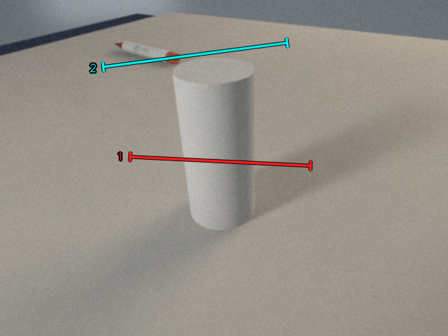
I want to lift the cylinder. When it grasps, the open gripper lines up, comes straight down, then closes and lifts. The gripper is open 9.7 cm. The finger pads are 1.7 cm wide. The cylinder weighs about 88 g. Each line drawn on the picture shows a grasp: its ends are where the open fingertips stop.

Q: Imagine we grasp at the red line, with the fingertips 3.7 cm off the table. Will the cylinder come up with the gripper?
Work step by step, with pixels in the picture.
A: Open fingertips: (130, 156) and (310, 165)
Way in: clear.
The fingers overlap it by 4.7 cm from their tips.
Width at the pads: 3.7 cm
Once gripped, the pads press on it head-on.
Weight: about 88 g
Center of mass: (218, 147), 0.6 cm horizontally from the middle of where it's gripped
The pads can hold that.
Answer: Yes
